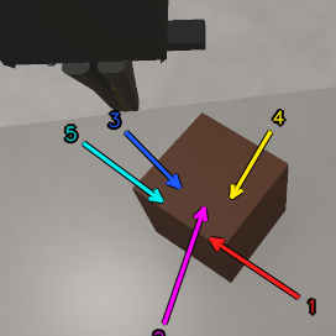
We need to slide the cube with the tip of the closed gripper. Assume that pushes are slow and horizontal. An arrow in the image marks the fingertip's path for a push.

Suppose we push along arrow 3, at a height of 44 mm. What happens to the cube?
It slides, and turns counterclockwise by about 15° (seen from above).
